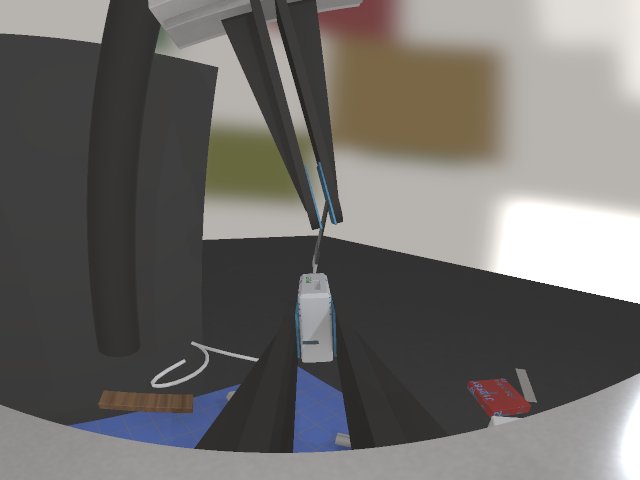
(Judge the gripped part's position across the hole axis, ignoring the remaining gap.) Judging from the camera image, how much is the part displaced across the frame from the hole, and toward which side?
0.7 mm toward the left
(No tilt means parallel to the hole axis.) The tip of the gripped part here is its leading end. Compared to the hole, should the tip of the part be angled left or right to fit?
Right.
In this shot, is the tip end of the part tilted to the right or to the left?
It's tilted to the left.
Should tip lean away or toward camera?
toward
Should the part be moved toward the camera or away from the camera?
toward the camera
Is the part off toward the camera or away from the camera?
away from the camera
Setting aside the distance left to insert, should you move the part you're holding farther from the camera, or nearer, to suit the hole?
Nearer
